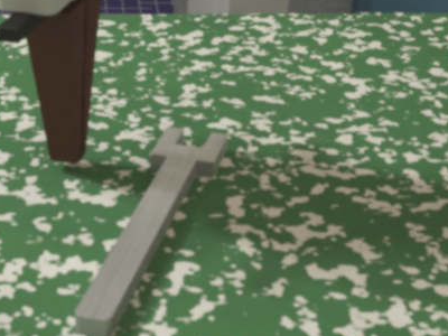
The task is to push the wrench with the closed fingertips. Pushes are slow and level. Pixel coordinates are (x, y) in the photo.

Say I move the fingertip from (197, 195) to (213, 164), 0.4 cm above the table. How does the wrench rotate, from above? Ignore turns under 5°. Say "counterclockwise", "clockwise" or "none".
none
